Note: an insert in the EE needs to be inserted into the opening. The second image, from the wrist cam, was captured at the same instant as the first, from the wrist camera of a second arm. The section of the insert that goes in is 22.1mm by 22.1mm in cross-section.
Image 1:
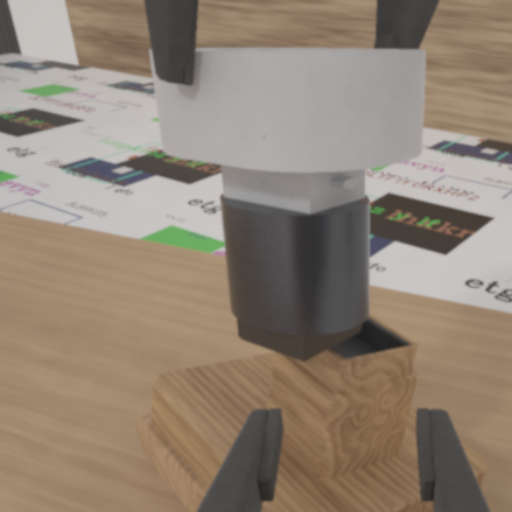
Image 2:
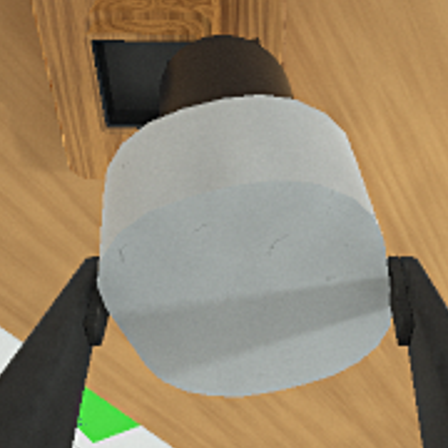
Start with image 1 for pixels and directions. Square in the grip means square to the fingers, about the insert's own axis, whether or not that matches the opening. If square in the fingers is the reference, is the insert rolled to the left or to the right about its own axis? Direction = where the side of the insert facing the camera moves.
right
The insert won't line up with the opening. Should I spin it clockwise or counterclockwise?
Spin it 13° clockwise.
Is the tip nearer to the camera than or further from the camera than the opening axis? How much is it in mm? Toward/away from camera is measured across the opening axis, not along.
14 mm nearer
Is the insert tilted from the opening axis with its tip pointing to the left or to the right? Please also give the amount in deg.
10° right
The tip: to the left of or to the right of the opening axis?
left
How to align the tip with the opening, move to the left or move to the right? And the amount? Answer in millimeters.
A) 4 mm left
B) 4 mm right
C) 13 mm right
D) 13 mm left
C
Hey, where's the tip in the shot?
(300, 336)
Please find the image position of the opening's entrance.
(352, 332)
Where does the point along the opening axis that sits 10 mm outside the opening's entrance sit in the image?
(358, 299)
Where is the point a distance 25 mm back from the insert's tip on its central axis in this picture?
(296, 240)
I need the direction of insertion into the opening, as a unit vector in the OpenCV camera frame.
[-0.18, 0.89, 0.42]
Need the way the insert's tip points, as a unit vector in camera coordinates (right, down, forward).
[0.00, 0.90, 0.43]
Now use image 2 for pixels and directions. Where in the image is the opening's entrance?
(147, 86)
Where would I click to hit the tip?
(224, 85)
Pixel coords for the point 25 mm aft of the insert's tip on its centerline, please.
(233, 151)
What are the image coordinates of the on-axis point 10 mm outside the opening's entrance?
(141, 107)
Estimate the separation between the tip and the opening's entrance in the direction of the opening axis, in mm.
3
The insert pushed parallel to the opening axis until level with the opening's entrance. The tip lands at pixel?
(225, 80)
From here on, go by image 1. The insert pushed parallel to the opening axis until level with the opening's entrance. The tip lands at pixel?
(299, 346)
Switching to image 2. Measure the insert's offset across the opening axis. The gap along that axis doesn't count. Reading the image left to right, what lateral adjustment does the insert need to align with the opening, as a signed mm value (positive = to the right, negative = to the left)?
-18 mm
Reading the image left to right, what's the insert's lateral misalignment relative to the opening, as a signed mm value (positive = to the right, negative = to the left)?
+18 mm
